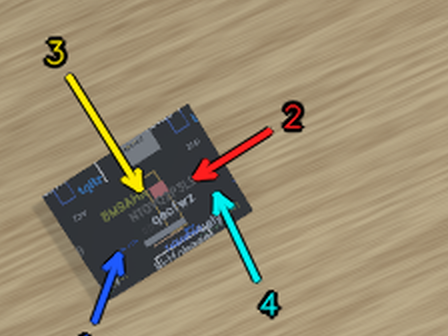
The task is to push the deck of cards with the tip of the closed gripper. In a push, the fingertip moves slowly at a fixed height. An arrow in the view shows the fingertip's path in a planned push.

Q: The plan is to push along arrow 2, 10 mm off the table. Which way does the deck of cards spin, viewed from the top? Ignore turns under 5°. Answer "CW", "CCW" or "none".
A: none

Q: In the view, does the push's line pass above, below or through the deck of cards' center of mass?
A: Through it

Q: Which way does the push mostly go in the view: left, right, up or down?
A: left
